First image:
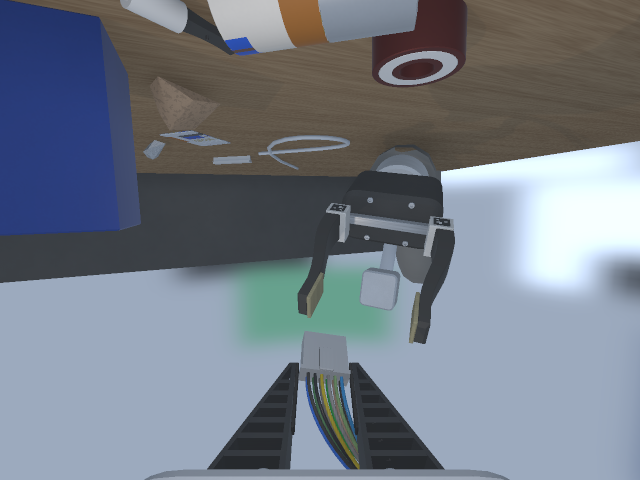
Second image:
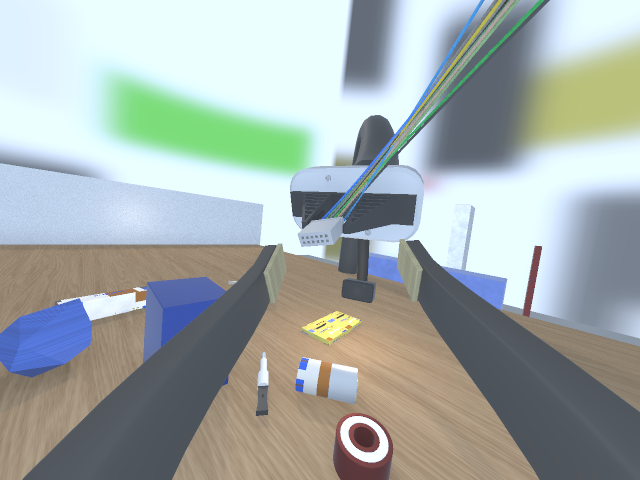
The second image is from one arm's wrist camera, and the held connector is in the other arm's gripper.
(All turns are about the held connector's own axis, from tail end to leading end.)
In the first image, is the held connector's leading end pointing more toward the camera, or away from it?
Away
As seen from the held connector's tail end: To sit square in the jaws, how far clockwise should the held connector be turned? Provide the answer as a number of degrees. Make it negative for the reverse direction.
-11
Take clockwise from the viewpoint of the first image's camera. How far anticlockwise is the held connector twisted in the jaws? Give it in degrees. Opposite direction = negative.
-11
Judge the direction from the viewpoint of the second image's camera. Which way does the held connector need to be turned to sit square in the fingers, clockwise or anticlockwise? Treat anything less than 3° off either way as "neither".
Clockwise
